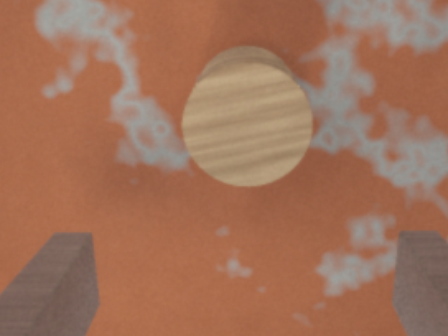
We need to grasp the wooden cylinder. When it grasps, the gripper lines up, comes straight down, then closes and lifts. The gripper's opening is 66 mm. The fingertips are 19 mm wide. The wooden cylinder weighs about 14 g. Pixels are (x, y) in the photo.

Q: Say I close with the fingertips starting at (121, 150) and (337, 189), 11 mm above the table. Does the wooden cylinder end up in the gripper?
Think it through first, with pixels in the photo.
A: Way in: clear.
The fingers overlap it by 20 mm from their tips.
They meet a corner or a slope.
That's too steep for friction to hold.
Answer: No.
